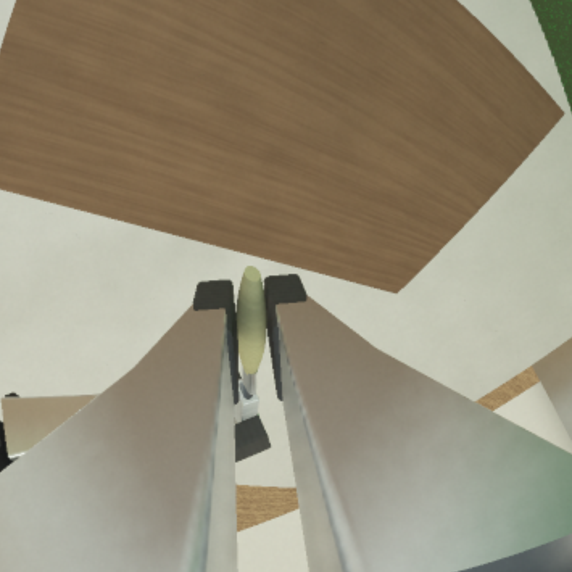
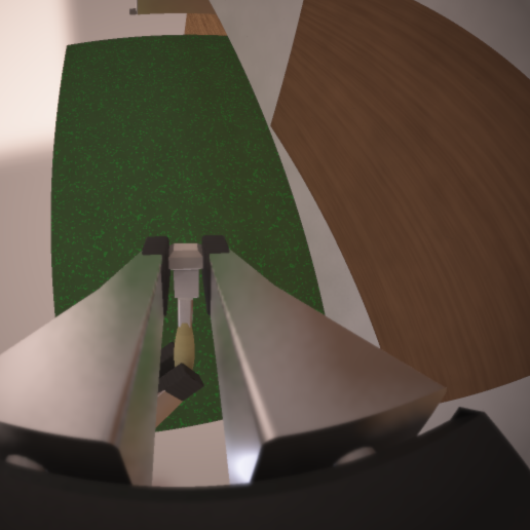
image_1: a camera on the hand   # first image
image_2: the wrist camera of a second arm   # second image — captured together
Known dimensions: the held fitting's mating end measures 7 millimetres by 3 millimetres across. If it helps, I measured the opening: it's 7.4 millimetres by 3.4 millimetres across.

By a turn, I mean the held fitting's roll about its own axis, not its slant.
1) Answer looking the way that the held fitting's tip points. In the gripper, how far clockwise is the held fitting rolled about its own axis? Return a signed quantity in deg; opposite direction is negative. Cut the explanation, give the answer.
-23

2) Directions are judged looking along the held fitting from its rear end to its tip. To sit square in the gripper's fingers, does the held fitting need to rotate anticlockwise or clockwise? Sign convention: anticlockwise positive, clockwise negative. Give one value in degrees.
-23

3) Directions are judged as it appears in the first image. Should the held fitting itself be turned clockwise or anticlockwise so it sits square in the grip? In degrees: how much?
23° clockwise
